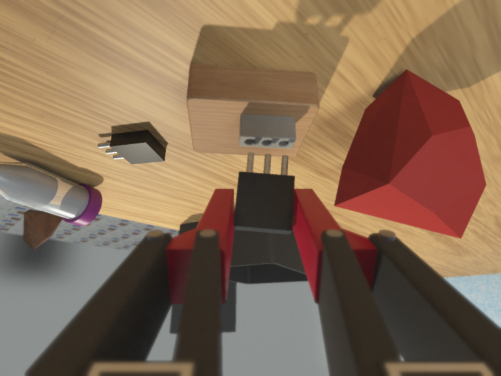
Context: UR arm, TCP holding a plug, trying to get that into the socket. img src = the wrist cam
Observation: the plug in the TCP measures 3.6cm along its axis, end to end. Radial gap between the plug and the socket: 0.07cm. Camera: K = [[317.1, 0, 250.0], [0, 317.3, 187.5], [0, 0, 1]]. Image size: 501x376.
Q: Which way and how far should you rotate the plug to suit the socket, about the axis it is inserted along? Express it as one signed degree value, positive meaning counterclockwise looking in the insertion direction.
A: -6°
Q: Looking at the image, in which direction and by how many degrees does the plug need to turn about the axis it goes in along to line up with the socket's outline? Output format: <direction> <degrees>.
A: clockwise 6
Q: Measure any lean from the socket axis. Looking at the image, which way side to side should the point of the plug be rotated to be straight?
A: Left
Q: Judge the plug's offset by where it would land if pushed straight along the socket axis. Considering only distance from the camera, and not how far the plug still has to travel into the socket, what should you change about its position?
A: Move it closer to the camera
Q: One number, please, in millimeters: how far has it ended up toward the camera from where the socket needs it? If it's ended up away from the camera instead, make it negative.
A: -4 mm
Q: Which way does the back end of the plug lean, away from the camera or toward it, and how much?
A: Away from the camera, 3 degrees.
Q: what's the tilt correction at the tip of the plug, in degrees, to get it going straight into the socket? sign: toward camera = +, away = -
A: -3°
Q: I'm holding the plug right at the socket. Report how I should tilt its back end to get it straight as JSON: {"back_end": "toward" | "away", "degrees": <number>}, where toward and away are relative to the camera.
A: {"back_end": "toward", "degrees": 3}
